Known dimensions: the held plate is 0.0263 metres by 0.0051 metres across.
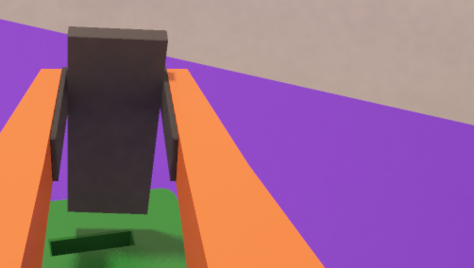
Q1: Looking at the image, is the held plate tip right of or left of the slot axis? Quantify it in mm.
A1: Right, 5.0 mm

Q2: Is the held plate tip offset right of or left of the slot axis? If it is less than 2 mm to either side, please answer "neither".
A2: Right

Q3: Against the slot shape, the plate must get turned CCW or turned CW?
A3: CCW

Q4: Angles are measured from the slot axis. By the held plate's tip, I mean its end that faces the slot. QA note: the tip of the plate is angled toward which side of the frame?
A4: Left

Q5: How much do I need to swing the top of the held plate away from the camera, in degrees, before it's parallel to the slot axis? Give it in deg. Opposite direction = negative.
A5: +6

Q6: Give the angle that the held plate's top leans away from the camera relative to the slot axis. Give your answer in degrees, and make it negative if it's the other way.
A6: -6

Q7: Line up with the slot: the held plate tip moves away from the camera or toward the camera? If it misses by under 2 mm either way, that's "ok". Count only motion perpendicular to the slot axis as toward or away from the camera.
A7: Toward

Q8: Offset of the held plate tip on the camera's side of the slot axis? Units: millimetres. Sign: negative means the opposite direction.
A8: -3.8
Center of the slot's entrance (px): (92, 242)
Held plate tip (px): (107, 207)
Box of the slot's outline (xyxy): [49, 229, 135, 255]
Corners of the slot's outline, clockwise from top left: (49, 240), (130, 229), (135, 243), (52, 255)
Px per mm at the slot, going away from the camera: 2.2
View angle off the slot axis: 44 degrees
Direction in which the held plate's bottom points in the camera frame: [-0.05, 0.80, 0.60]
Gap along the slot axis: 12.0 mm
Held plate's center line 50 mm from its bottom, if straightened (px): (109, 77)
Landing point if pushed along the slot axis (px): (107, 233)
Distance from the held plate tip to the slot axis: 6.2 mm
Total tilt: 6 degrees
